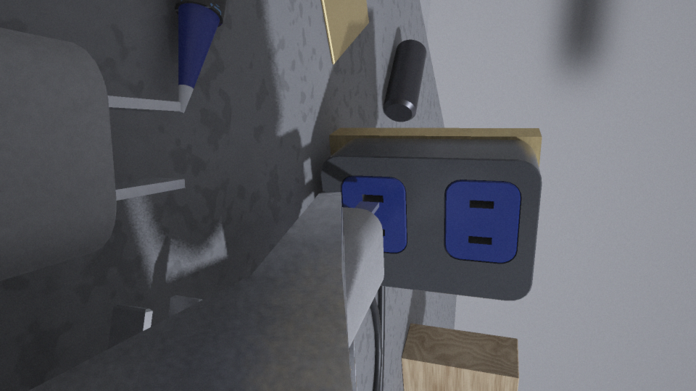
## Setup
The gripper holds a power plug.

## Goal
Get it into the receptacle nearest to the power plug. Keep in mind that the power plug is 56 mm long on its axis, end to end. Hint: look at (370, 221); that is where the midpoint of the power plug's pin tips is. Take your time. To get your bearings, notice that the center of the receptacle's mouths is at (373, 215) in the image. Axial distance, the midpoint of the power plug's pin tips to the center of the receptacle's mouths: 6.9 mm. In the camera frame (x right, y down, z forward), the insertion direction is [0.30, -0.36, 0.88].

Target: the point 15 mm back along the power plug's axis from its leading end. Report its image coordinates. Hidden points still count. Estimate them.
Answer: (356, 241)

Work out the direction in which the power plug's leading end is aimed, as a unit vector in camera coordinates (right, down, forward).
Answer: [0.32, -0.34, 0.89]

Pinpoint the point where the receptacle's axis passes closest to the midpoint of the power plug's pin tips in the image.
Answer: (368, 223)

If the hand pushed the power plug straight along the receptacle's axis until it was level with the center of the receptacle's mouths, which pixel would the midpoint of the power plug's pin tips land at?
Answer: (376, 213)

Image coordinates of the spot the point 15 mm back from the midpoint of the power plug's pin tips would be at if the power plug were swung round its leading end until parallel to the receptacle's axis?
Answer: (357, 242)

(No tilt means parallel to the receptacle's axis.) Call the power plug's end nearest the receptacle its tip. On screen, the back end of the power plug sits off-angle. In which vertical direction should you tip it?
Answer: Down

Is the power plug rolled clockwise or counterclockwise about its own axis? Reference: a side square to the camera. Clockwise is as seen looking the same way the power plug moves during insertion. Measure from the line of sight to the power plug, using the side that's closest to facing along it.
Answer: counterclockwise

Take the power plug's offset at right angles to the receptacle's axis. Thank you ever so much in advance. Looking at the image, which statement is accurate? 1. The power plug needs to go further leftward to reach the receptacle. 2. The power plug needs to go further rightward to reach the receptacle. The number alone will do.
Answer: 1

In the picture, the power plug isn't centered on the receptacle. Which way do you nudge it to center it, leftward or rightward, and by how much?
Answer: Leftward, 0.9 mm
